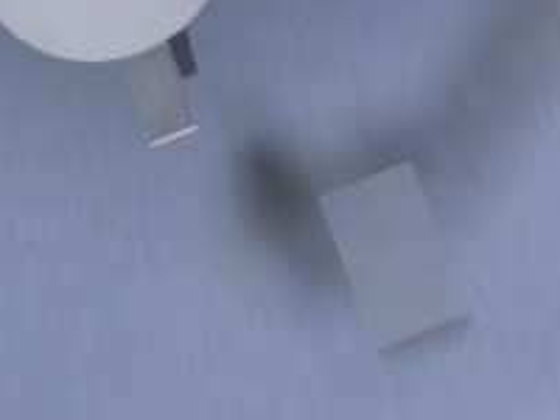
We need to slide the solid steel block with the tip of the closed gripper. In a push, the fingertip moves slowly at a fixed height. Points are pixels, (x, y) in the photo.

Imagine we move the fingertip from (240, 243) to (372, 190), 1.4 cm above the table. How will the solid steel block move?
It slides, and turns clockwise by about 30° (seen from above).
